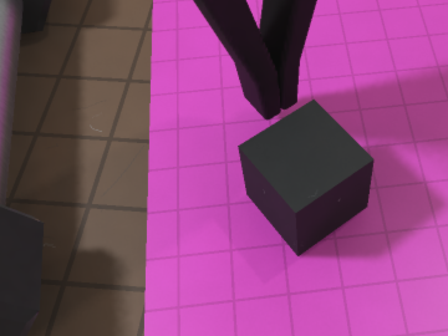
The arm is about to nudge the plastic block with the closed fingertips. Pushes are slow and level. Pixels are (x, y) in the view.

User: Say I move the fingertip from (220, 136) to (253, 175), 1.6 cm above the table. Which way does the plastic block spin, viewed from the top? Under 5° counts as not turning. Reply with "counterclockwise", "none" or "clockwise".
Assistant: counterclockwise
